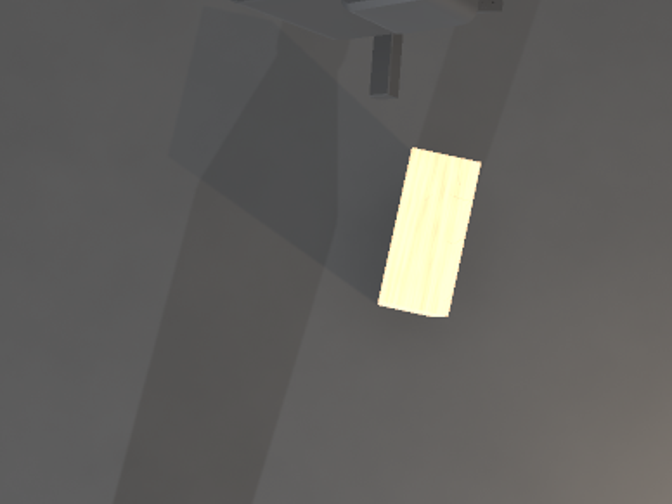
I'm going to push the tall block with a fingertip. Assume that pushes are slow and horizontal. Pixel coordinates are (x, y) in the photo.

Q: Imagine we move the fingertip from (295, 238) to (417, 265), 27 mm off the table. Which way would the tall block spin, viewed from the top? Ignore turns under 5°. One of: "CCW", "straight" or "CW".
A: CCW

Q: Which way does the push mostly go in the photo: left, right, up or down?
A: right
